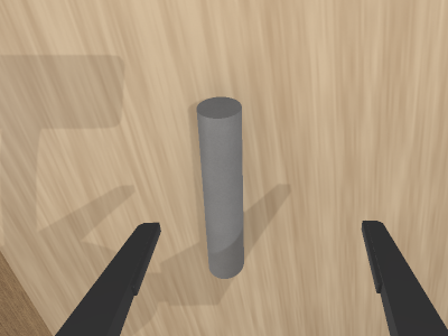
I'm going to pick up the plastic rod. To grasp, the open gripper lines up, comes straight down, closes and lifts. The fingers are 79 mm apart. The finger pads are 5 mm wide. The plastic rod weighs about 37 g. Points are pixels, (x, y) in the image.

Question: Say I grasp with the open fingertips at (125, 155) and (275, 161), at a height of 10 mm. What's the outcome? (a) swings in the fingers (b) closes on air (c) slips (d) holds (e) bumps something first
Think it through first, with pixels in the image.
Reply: Way in: clear.
The fingers overlap it by 12 mm from their tips.
Width at the pads: 21 mm
Once gripped, the pads press on it about 5° from head-on.
Weight: about 37 g
Center of mass: (223, 194), 24 mm horizontally from the middle of where it's gripped
The pads can hold that.
Answer: d
